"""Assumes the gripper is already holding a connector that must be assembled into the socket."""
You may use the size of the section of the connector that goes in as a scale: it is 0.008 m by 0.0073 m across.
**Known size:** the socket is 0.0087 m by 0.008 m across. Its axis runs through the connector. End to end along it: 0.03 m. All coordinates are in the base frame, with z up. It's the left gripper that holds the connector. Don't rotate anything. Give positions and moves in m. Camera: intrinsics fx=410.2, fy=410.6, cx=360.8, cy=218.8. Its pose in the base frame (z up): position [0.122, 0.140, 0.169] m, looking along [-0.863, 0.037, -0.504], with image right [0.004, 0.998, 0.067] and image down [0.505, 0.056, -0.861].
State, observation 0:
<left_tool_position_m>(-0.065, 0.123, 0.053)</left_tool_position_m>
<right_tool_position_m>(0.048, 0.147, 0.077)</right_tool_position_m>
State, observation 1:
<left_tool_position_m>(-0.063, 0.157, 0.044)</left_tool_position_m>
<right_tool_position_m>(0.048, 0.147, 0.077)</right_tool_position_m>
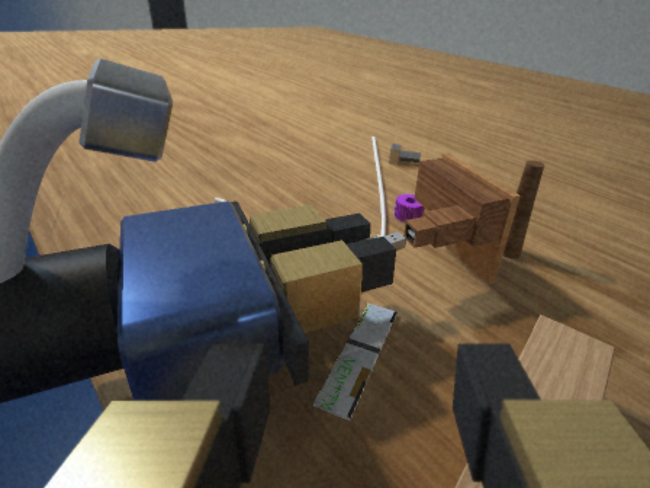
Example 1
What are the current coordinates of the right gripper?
(0.048, 0.147, 0.077)
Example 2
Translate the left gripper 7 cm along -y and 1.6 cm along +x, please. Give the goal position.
(-0.047, 0.087, 0.044)
